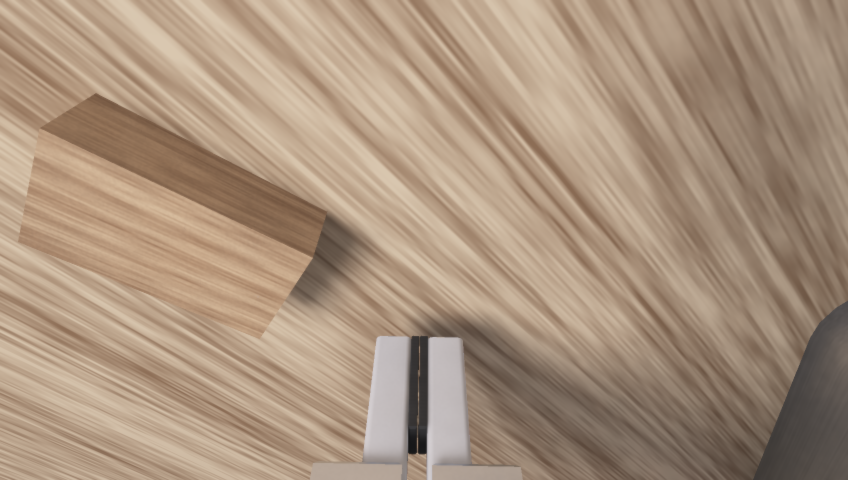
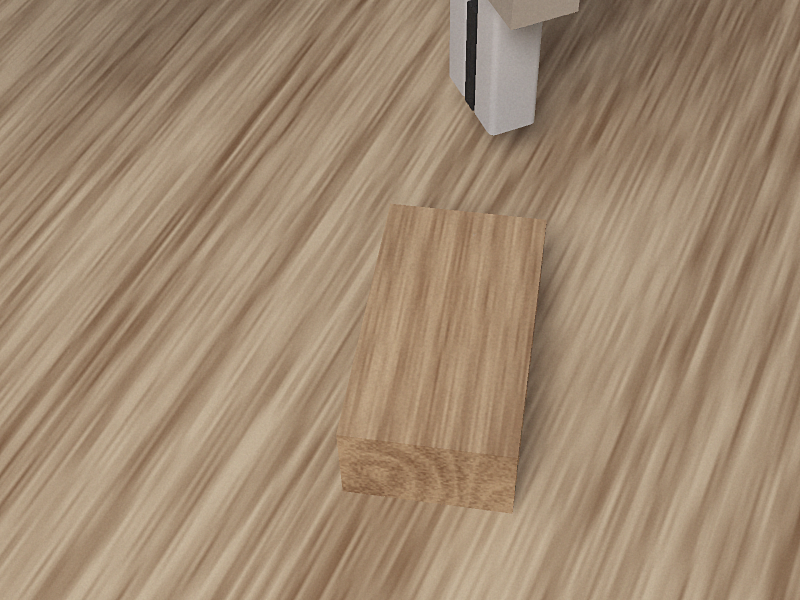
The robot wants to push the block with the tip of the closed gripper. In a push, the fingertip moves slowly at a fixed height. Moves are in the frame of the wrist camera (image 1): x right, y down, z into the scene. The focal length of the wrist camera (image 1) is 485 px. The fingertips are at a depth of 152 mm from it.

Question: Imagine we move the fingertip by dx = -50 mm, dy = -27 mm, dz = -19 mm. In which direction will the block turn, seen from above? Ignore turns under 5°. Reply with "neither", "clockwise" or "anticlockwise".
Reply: neither

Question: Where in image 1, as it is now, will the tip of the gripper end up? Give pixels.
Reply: (236, 265)

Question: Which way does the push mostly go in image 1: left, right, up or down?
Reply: left

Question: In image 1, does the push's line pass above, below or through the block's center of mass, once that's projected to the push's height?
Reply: Through it

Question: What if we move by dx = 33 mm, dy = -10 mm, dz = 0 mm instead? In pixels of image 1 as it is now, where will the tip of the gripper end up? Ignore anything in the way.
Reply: (525, 318)

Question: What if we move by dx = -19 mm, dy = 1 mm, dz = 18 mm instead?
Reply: (367, 339)

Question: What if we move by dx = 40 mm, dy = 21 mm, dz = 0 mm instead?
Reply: (545, 415)
